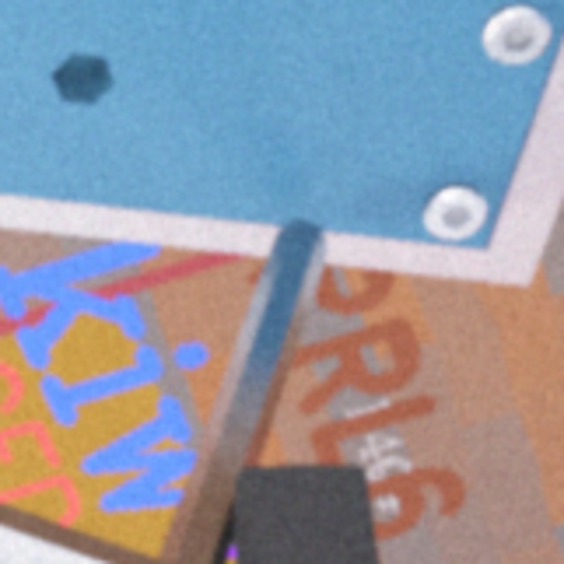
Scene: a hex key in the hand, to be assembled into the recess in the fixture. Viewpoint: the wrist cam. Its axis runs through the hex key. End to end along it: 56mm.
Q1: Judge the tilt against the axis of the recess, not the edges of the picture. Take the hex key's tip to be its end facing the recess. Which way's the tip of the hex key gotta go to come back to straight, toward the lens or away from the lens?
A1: Toward
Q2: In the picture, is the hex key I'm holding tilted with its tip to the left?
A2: No
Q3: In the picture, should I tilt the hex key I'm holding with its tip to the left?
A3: Yes
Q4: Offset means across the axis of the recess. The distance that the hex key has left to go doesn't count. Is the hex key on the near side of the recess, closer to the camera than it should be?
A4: No
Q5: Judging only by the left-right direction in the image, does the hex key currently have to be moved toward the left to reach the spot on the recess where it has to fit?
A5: Yes
